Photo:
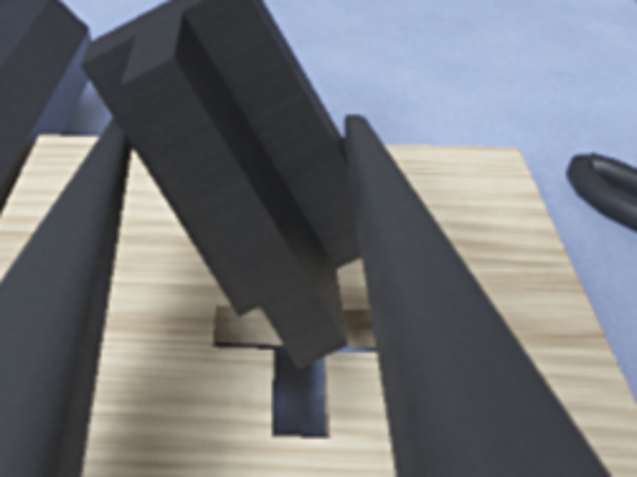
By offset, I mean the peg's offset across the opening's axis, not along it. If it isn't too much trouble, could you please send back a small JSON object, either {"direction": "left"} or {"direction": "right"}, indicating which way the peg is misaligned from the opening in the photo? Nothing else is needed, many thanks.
{"direction": "right"}
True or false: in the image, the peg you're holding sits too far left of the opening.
False
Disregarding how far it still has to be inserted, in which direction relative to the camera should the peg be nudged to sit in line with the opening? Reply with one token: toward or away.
away
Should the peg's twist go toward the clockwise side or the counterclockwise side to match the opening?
clockwise
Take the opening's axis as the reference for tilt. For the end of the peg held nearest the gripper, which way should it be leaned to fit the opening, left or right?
right
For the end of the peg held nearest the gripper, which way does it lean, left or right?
left
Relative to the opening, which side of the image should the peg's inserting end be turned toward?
Left
